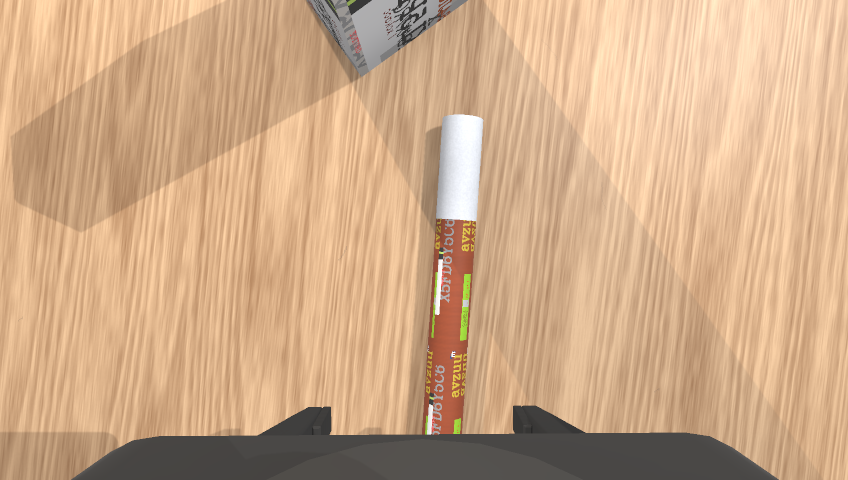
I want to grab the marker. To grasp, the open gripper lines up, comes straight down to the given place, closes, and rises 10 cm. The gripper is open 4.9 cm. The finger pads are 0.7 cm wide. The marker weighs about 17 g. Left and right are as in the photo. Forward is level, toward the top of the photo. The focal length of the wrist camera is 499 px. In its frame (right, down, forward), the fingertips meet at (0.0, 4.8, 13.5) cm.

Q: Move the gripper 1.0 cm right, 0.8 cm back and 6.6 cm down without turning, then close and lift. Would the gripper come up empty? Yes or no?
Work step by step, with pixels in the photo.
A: Open fingertips: (385, 376) and (506, 375)
Their height above the table: 0.7 cm
Way in: clear.
The fingers overlap it by 1.0 cm from their tips.
Width at the pads: 1.5 cm
Once gripped, the pads press on it head-on.
Weight: about 17 g
Center of mass: (451, 294), 3.3 cm horizontally from the middle of where it's gripped
The pads can hold that.
Answer: No

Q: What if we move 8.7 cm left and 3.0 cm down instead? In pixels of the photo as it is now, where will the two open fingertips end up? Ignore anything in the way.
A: (84, 384) and (233, 383)

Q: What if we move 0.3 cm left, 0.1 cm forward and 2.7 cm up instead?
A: (296, 462) and (522, 460)
